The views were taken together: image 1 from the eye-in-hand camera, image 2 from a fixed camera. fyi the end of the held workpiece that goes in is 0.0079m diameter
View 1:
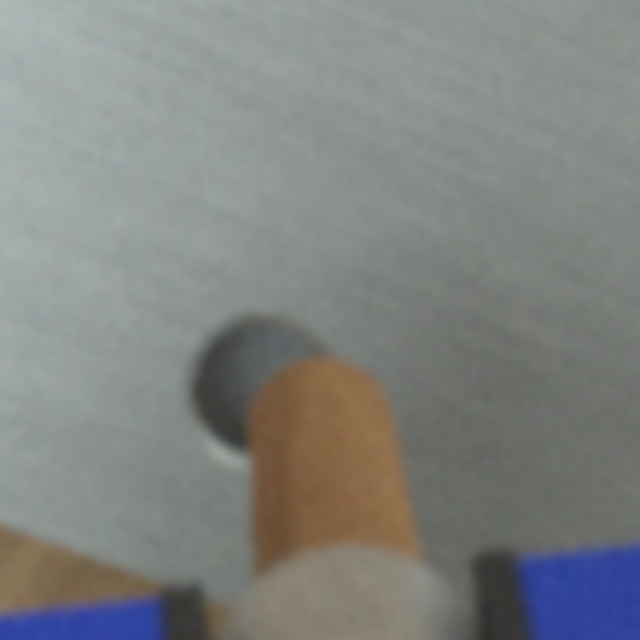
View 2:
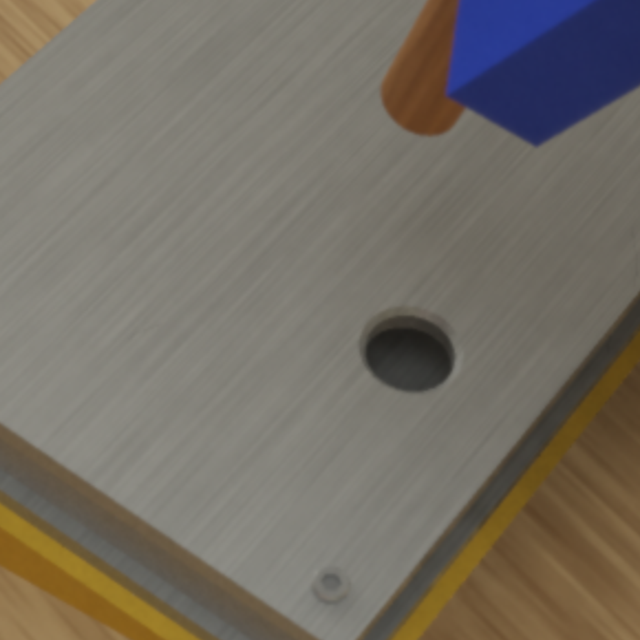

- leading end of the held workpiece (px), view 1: [320, 424]
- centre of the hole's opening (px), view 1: [261, 391]
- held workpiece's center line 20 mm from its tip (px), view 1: [338, 583]
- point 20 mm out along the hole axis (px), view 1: [293, 443]
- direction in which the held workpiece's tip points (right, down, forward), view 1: [-0.01, -0.24, 0.97]
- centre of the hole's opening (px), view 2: [411, 349]
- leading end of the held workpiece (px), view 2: [419, 101]
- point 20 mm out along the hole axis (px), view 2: [439, 241]
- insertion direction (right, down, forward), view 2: [-0.24, 0.47, 0.85]
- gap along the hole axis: 41.2 mm
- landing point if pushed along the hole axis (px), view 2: [363, 344]
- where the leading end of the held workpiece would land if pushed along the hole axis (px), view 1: [247, 322]
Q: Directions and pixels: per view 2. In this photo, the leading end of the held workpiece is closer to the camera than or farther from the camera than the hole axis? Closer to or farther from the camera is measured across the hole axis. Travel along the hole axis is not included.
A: closer
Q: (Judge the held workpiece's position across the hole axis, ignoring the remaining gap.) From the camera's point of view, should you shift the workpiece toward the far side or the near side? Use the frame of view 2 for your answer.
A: The far side
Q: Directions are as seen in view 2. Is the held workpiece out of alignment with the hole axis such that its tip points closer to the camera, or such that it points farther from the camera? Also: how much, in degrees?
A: farther, 5°
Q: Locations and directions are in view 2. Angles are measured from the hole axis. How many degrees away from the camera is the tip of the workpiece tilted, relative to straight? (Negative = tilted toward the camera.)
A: 5°
